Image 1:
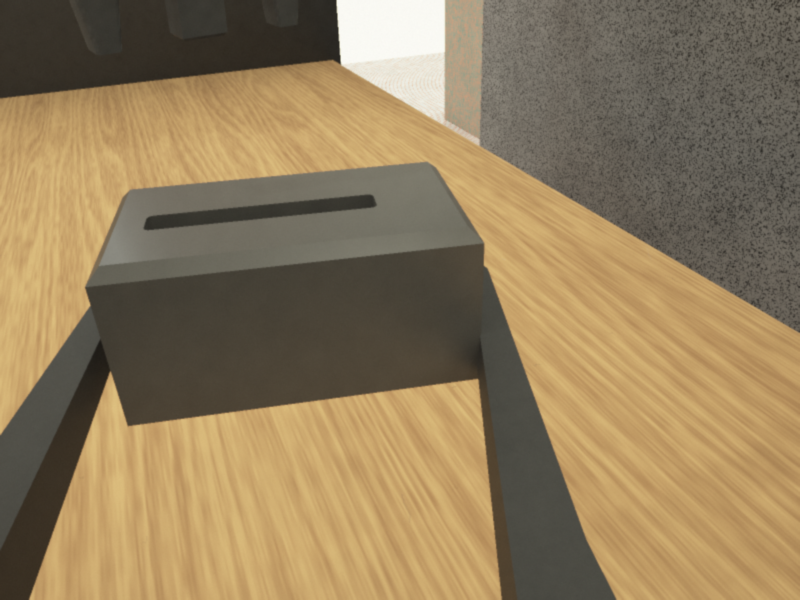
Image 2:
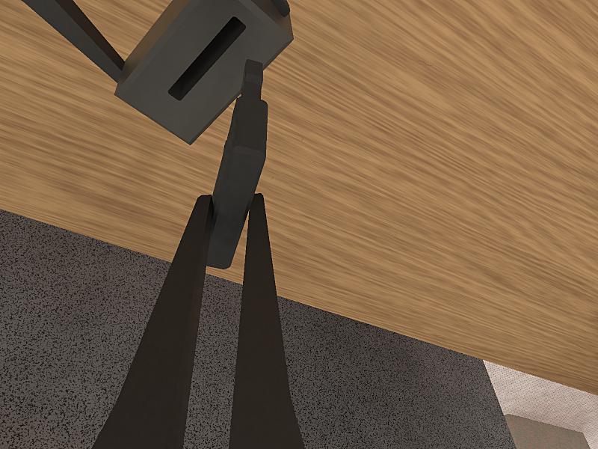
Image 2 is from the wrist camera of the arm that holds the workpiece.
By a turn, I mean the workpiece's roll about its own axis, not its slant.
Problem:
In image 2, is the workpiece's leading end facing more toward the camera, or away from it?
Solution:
Away
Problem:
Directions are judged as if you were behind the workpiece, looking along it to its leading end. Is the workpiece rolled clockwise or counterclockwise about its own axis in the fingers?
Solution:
Clockwise
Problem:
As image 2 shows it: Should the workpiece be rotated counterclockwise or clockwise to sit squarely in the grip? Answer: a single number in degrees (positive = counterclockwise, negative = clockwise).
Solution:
19
